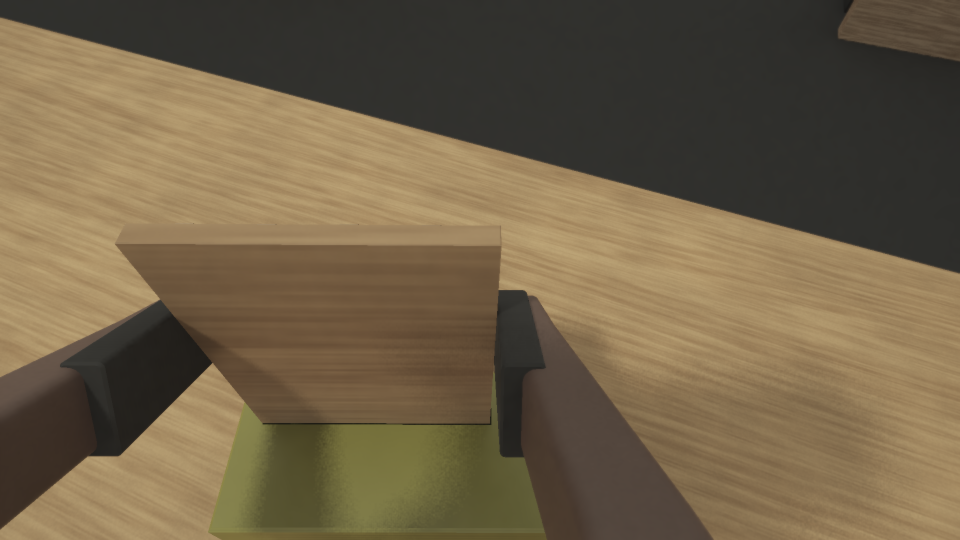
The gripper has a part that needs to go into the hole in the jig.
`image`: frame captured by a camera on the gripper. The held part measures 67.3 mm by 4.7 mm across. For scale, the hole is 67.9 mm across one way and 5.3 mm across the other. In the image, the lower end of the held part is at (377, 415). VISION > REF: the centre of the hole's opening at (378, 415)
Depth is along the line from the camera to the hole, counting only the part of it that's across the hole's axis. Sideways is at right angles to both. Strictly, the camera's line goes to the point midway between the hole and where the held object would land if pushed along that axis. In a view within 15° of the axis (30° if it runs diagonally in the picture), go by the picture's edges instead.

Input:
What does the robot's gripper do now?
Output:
It's lined up and straight, so slide it straight in.

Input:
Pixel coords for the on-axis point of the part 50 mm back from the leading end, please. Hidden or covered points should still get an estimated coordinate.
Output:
(346, 331)

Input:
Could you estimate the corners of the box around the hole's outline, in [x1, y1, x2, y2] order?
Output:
[262, 407, 491, 424]

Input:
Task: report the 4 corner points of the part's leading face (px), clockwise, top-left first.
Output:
(266, 407), (489, 408), (489, 423), (262, 423)

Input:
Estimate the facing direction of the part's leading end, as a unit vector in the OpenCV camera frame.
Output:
[-0.01, 0.62, 0.78]

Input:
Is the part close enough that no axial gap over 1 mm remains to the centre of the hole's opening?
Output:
Yes

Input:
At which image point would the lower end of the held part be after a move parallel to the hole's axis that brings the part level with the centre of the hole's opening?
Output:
(377, 416)
